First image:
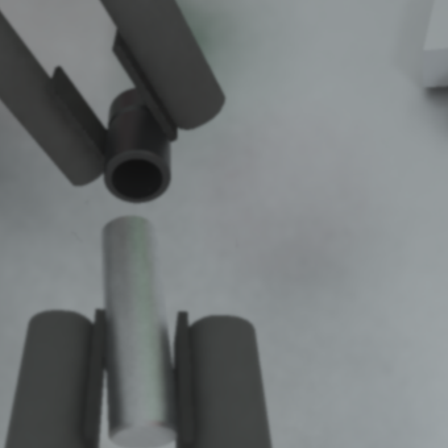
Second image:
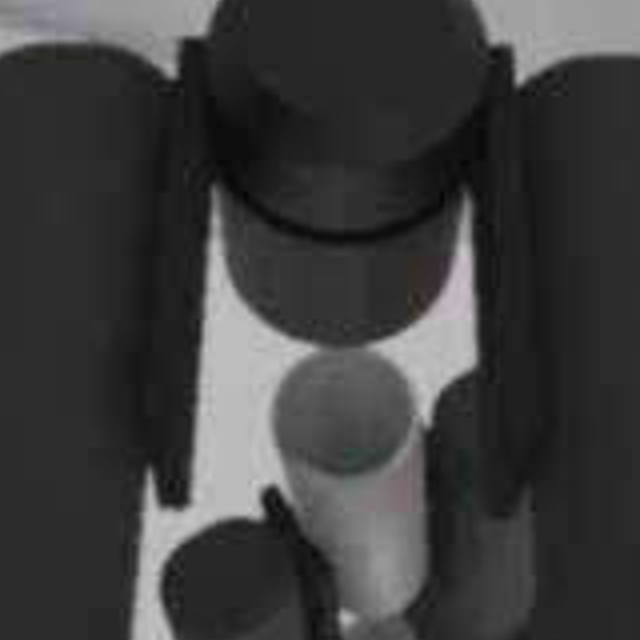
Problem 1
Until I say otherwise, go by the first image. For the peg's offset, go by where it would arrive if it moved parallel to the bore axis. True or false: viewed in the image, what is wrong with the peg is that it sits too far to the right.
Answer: False

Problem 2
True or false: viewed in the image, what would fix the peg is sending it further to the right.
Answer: True

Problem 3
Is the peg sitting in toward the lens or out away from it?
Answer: in

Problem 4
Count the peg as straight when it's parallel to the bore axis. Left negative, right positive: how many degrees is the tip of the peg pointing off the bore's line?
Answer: -5°

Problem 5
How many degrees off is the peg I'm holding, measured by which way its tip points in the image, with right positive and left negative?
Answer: -5°

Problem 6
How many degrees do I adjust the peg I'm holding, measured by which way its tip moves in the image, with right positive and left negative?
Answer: 5°
